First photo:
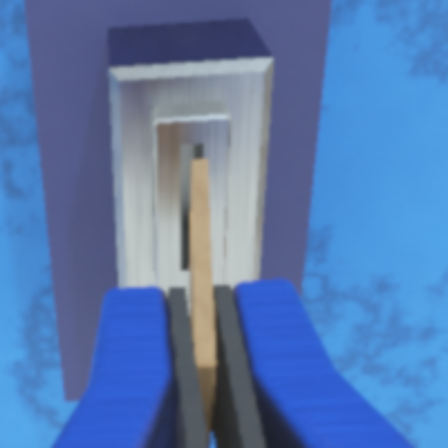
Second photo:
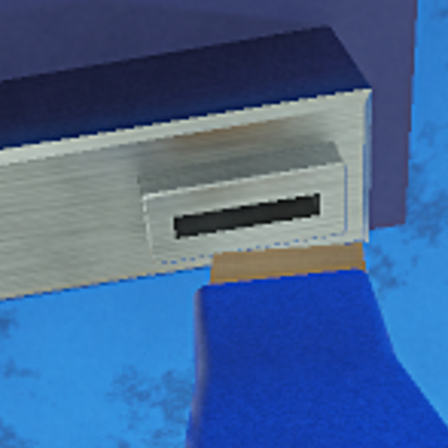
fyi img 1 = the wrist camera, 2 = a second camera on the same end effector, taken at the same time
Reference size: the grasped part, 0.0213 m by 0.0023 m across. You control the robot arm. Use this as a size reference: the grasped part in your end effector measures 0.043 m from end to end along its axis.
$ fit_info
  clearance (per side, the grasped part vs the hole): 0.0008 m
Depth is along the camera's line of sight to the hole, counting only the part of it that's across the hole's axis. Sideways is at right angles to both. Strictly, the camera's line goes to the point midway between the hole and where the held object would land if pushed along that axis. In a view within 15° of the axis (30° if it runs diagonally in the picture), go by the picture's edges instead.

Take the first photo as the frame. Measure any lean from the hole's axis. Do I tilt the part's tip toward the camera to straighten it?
No.
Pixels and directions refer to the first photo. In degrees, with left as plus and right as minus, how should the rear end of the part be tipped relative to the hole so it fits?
-7°
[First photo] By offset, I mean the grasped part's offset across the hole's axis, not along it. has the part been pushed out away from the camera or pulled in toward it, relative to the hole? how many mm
pulled in toward the camera, 4 mm
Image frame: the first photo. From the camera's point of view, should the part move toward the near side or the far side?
Toward the far side.
